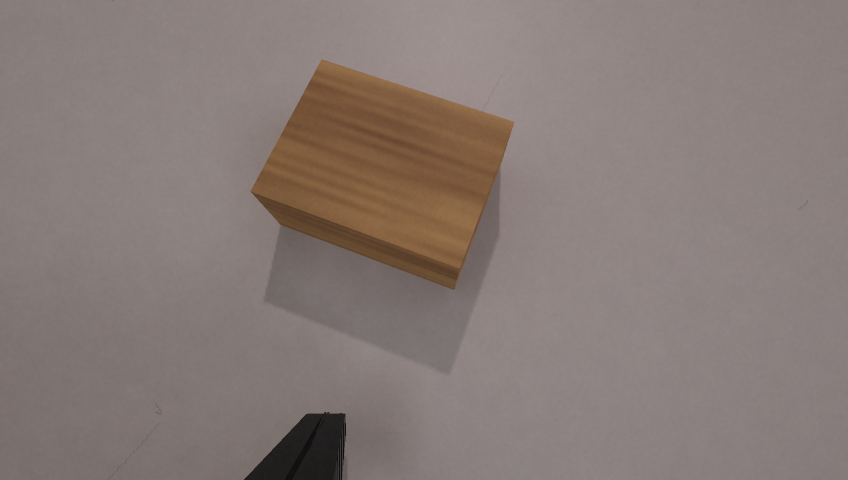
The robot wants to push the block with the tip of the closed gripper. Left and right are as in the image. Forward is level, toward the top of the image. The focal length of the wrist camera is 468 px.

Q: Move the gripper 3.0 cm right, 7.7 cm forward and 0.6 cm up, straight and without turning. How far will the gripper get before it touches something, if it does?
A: About 4.9 cm

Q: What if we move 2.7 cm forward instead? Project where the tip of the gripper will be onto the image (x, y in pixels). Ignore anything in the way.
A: [333, 324]
